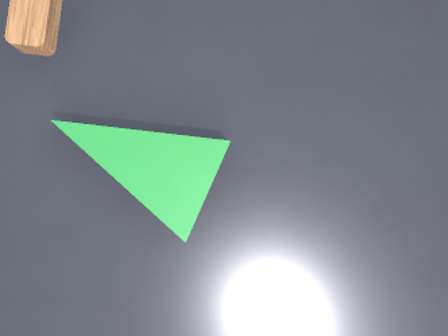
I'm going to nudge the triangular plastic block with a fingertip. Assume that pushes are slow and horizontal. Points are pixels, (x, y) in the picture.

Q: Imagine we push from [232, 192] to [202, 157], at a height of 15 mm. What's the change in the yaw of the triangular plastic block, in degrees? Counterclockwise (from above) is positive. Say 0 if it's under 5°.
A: 16
